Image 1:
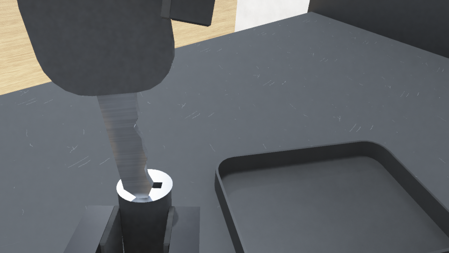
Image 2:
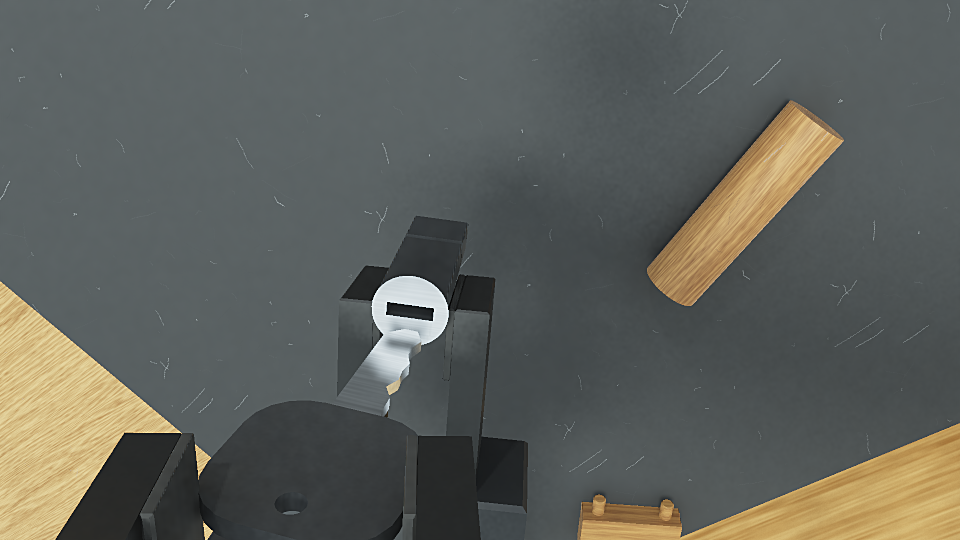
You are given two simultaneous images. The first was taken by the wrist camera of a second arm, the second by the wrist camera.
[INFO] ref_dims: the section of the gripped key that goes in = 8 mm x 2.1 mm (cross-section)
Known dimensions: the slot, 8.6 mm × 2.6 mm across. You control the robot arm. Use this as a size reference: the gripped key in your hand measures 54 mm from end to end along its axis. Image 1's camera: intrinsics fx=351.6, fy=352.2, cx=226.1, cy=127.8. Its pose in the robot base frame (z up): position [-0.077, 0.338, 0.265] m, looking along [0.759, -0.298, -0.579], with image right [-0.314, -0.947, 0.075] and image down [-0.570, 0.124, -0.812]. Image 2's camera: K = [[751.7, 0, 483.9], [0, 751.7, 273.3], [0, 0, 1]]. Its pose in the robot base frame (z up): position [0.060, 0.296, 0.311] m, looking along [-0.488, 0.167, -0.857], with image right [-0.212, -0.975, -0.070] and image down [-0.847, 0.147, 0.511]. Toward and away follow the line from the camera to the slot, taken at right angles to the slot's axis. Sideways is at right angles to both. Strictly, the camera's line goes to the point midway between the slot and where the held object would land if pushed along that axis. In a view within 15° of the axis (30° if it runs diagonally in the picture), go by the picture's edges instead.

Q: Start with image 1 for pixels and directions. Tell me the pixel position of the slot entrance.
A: [145, 184]
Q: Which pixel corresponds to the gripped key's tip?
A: [143, 195]
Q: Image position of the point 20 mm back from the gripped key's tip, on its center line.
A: [125, 123]
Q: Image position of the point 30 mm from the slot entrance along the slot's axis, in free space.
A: [137, 72]
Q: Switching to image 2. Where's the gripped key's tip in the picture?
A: [410, 335]
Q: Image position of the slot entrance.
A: [410, 311]
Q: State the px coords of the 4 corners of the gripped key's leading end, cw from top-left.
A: [405, 328], [417, 331], [416, 341], [404, 338]
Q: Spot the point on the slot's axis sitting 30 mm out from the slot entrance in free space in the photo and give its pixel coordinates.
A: [375, 401]
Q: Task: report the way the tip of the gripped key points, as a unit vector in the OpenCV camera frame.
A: [0.22, -0.38, 0.90]
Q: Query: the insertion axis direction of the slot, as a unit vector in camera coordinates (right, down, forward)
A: [0.07, -0.39, 0.92]
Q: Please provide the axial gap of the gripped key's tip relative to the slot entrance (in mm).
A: 0.3
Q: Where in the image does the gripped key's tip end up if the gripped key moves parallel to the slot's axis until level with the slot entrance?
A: [411, 334]
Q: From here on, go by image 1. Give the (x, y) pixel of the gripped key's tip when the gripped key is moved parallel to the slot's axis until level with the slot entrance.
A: [143, 196]
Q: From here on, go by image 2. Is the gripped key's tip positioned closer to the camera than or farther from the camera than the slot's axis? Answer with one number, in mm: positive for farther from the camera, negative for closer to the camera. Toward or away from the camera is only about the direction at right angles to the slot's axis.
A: 4.4
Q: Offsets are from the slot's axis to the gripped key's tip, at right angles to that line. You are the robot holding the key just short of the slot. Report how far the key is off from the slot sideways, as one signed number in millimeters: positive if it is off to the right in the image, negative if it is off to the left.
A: +1.6 mm
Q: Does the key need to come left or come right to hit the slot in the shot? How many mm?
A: Left, 1.6 mm
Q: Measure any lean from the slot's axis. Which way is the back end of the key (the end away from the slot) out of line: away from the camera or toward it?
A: Away from the camera
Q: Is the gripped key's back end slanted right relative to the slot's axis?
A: no
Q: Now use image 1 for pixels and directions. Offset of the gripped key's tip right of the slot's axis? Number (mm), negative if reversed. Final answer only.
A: -0.5
